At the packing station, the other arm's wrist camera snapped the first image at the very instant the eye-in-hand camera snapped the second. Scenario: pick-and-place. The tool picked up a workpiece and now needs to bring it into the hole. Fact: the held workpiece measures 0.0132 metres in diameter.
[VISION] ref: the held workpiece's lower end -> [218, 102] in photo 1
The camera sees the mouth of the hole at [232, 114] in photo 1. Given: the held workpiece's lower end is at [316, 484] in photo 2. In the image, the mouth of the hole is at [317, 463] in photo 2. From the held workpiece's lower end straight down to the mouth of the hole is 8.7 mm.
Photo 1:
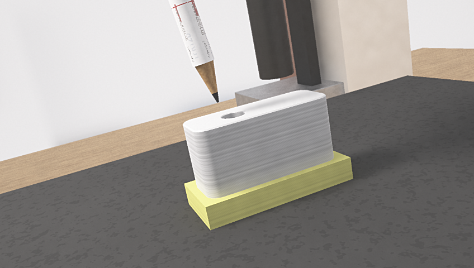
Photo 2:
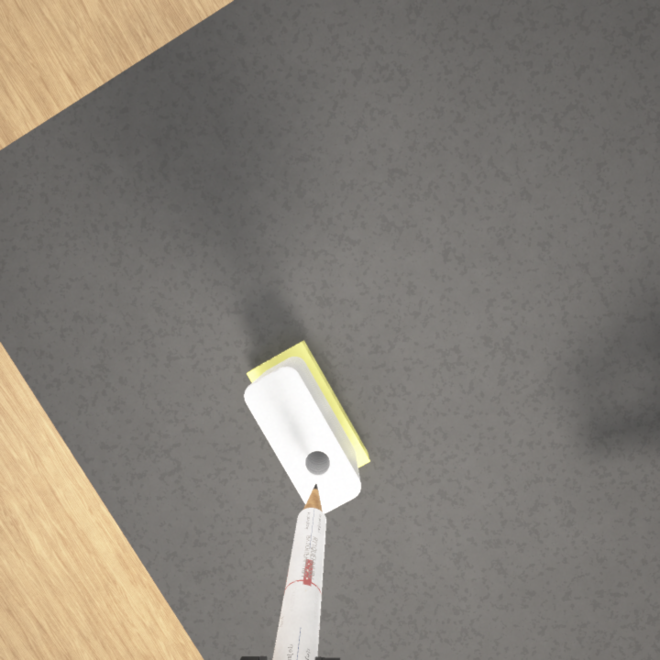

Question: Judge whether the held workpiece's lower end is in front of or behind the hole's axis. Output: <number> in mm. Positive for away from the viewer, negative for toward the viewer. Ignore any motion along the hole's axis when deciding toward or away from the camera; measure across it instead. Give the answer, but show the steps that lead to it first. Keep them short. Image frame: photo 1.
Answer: Photo 1: leading end at [218, 102], hole at [232, 114]
Photo 2: leading end at [316, 484], hole at [317, 463]
Let g be the gap along the axis, d the offset away from photo 1's camera, and s the offset to the right in photo 1
s ≈ -7.1 mm
In photo 1 it looks 8.8 mm out along the axis: 0.97 g + 0.23 d = 8.8
In photo 2 it looks 0.5 mm across the axis (right is positive): -0.95 d - 0.3 s = 0.5
Solving: g = 8.7 mm, d = 1.7 mm
So: 1.7
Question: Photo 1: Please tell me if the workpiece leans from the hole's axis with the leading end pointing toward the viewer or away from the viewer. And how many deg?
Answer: 3 degrees toward
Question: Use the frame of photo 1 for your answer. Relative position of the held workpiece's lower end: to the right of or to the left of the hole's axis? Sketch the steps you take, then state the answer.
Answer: Leading end at [218, 102], hole at [232, 114]
Gap along the axis ≈ 8.7 mm
Pushed straight in, it lands at [220, 116]
Its miss has a component of 12.1 px to the left
Scale that way ≈ 1.72 px/mm
Offset = 12.1 / 1.72 = 7.0 mm
So: left
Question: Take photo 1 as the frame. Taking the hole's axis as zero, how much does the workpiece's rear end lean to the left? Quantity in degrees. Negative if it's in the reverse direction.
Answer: 8
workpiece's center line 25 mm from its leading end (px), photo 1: [203, 61]
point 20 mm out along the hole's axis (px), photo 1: [226, 81]
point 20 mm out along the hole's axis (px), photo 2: [315, 482]
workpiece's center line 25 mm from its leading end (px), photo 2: [311, 522]
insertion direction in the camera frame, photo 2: [0.01, -0.06, 1.00]
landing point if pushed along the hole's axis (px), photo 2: [317, 475]
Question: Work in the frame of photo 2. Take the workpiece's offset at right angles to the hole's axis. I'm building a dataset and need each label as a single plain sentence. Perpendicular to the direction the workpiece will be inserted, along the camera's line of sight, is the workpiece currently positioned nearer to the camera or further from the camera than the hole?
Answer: It is positioned further from the camera.
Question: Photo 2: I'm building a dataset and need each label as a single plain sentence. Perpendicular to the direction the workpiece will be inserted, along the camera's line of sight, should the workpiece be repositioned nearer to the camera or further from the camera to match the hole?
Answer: It should be repositioned nearer to the camera.
